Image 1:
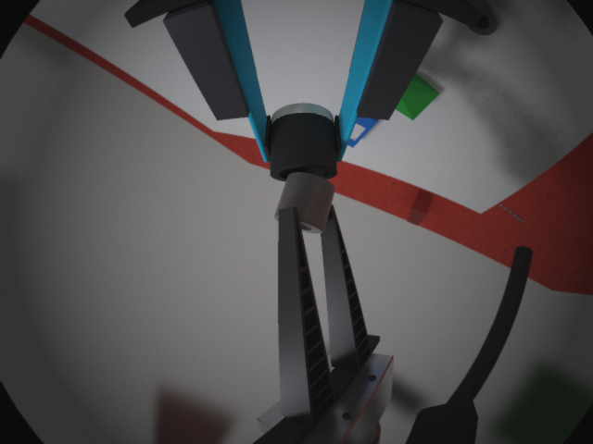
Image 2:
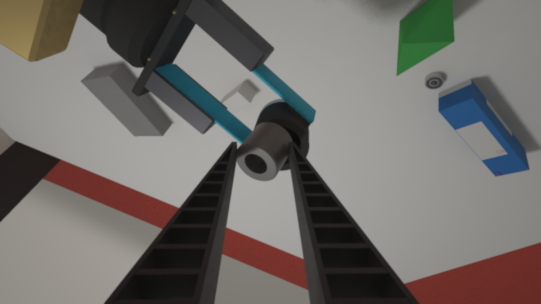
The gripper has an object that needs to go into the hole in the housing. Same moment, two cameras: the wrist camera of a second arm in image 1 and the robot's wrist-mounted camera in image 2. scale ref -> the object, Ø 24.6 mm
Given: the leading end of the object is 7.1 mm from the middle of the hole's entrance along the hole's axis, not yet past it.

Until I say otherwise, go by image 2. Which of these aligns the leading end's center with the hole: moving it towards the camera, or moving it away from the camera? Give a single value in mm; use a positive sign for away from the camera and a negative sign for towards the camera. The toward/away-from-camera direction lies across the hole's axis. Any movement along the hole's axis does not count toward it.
+6.7
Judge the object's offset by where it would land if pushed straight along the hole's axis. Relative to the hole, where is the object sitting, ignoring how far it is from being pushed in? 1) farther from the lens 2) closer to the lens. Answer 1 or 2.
2
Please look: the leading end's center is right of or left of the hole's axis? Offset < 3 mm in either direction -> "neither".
left
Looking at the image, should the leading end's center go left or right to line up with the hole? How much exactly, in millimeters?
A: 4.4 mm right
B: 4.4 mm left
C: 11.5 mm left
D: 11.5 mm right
A
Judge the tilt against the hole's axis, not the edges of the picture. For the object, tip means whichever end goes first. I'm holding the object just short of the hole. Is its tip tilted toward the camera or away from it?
Toward the camera.
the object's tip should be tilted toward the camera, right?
no
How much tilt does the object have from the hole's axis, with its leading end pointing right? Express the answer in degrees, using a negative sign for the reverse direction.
+16
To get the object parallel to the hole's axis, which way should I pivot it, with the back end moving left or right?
right
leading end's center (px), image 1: [311, 184]
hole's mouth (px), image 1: [303, 174]
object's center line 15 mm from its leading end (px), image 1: [302, 212]
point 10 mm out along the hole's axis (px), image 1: [304, 193]
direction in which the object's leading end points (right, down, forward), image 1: [0.28, -0.94, 0.21]
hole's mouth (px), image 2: [279, 146]
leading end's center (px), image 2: [272, 140]
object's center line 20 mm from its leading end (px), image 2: [257, 161]
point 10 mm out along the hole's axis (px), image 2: [277, 154]
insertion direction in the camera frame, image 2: [0.11, -0.50, 0.86]
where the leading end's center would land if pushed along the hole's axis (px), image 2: [273, 135]
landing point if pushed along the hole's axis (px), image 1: [310, 170]
